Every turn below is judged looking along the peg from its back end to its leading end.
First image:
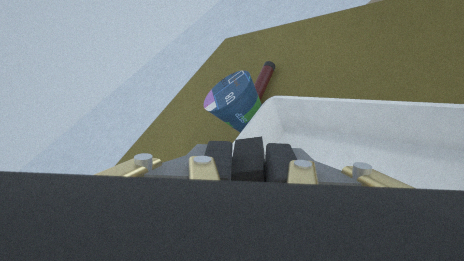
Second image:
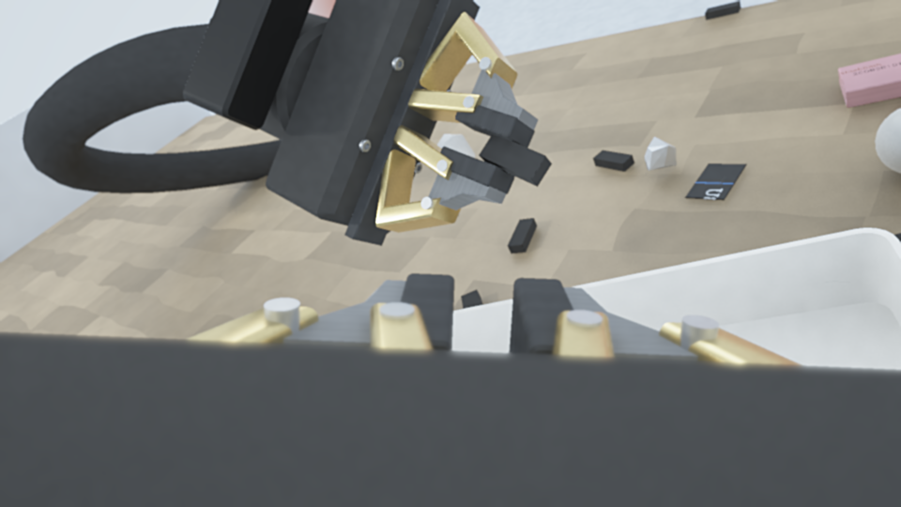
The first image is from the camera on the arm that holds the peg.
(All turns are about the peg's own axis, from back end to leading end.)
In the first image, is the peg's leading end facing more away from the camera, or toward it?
Away

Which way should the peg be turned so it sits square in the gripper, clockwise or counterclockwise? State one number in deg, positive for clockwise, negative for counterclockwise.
12
